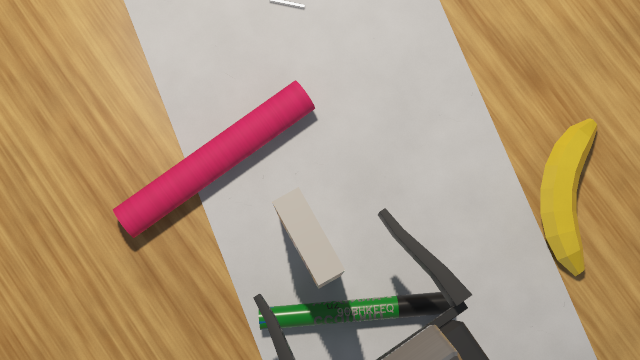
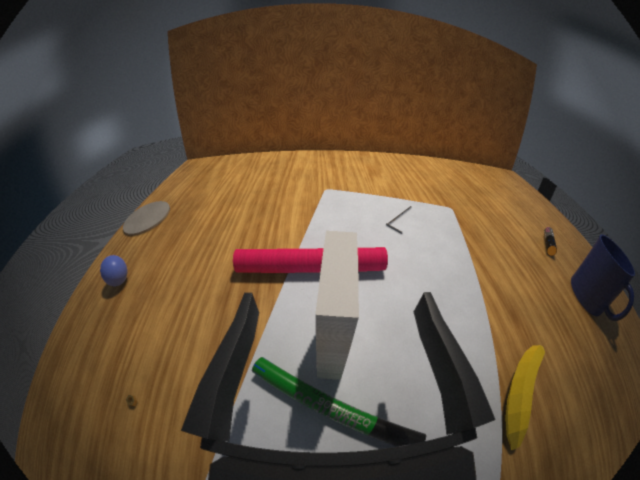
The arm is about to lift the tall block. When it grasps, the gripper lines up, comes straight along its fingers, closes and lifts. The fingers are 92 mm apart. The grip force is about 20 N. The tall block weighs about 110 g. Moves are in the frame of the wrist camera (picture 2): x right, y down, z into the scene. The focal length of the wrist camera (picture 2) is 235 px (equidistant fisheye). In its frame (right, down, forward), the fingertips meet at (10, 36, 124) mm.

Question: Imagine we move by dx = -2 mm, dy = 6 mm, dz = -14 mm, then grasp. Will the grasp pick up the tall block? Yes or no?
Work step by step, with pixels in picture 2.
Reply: Open fingertips: (245, 321) and (423, 320)
Their height above the table: 88 mm
Way in: clear.
The fingers overlap it by 4 mm from their tips.
Width at the pads: 18 mm
Once gripped, the pads press on it head-on.
Weight: about 110 g
Center of mass: (334, 317)
The pads can hold that.
Answer: Yes
